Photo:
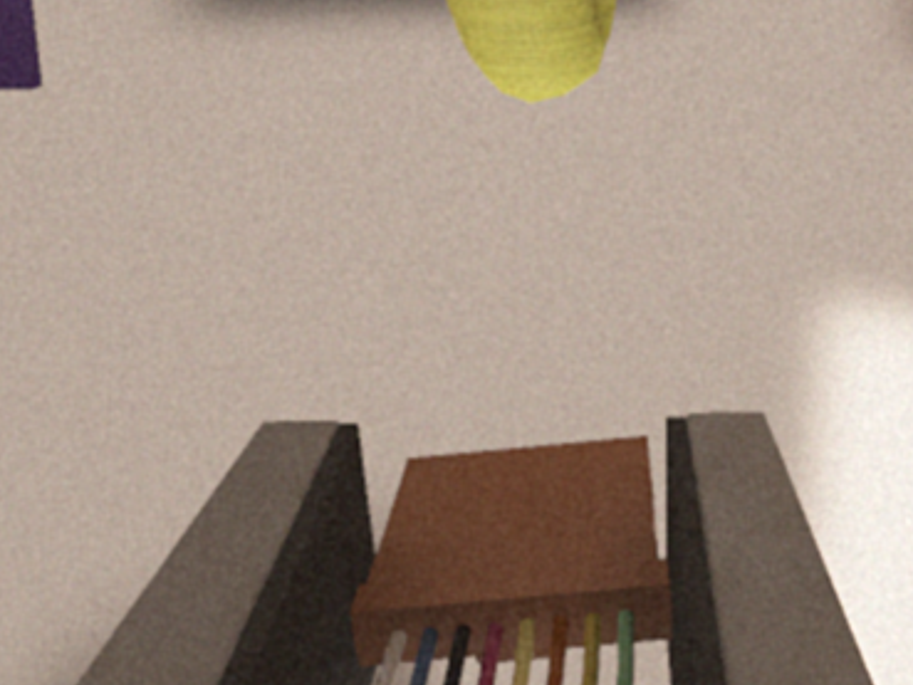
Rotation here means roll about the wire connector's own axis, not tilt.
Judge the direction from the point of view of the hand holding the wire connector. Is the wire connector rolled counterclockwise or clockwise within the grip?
Counterclockwise
